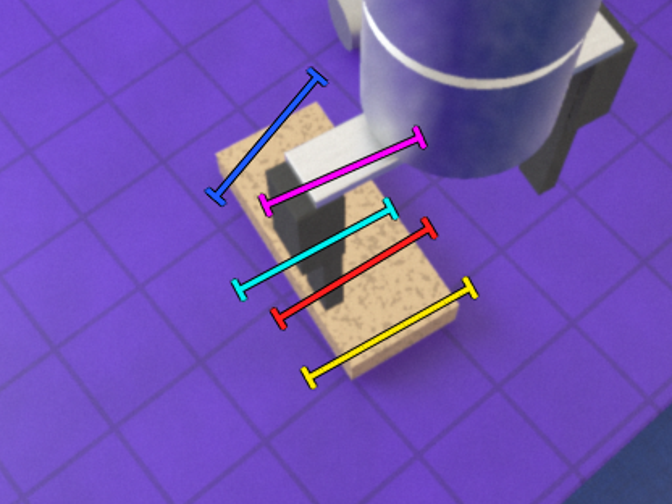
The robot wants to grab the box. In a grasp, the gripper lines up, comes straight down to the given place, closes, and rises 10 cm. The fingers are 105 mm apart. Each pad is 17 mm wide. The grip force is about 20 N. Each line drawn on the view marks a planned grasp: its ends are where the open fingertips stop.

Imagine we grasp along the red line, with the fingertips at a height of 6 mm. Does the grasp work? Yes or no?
Yes
